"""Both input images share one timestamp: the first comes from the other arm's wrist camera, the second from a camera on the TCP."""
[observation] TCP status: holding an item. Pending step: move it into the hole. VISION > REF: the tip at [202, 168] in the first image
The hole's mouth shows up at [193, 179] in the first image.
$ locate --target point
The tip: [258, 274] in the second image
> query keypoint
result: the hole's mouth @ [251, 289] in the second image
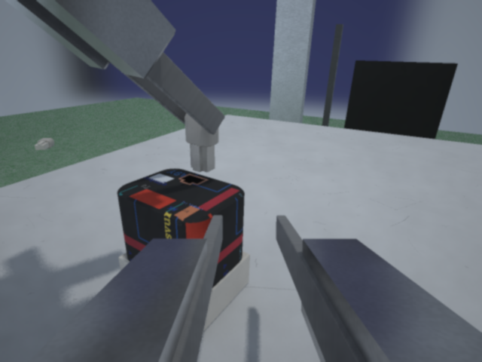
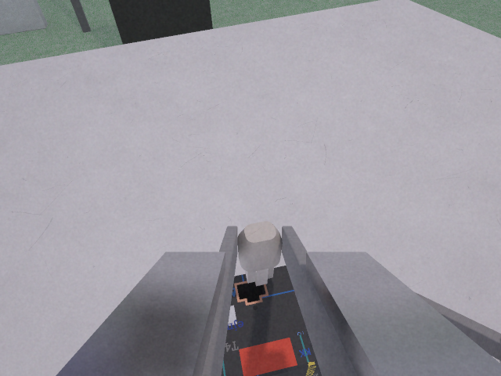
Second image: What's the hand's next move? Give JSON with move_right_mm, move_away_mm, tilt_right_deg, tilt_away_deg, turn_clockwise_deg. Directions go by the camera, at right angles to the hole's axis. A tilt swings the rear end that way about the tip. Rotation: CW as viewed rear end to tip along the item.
{"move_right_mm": -3.8, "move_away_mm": -4.0, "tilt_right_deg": -2, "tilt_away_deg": 2, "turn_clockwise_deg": 1}

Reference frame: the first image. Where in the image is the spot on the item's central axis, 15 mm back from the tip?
[202, 142]

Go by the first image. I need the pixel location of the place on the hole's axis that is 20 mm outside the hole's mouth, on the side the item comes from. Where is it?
[191, 144]

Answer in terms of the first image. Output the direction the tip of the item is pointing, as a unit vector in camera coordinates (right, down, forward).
[-0.03, 0.90, 0.43]

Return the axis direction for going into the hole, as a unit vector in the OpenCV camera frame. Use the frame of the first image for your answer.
[-0.03, 0.92, 0.39]

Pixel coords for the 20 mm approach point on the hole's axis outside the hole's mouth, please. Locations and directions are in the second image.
[249, 267]

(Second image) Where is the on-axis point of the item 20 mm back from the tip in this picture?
[259, 250]

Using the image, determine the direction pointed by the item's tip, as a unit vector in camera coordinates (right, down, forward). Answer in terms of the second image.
[0.00, 0.67, 0.74]

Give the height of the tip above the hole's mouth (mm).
6.6

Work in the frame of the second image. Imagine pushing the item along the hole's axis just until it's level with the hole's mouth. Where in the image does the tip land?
[258, 281]

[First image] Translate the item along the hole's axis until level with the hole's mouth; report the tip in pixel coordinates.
[203, 179]

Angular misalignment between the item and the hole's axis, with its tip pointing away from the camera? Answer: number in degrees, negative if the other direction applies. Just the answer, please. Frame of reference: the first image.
3
